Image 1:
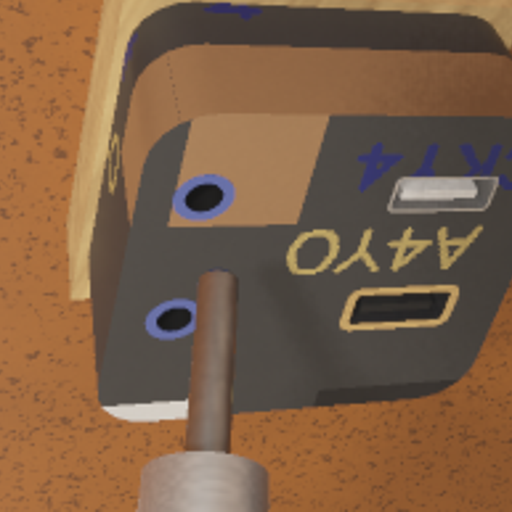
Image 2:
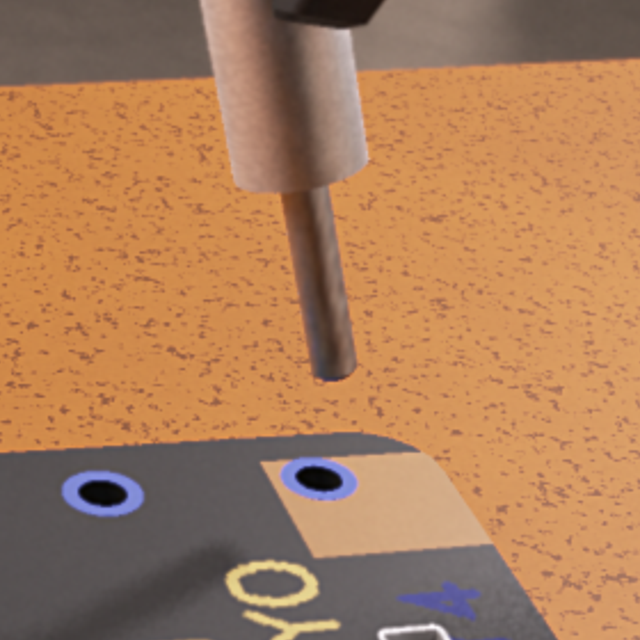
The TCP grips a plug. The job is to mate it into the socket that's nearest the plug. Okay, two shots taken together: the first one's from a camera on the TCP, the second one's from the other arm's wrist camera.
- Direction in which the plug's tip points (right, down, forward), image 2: [0.16, 0.84, 0.52]
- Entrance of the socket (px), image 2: [319, 479]
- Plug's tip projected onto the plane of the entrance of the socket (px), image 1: [203, 197]
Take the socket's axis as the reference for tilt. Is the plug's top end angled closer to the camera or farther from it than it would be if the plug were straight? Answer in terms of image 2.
It's angled farther from the camera.
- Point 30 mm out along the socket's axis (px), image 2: [370, 156]
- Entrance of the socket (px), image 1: [204, 197]
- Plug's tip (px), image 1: [219, 275]
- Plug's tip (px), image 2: [335, 374]
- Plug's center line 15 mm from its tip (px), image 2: [307, 204]
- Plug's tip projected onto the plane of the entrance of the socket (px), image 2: [319, 478]
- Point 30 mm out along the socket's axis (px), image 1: [260, 470]
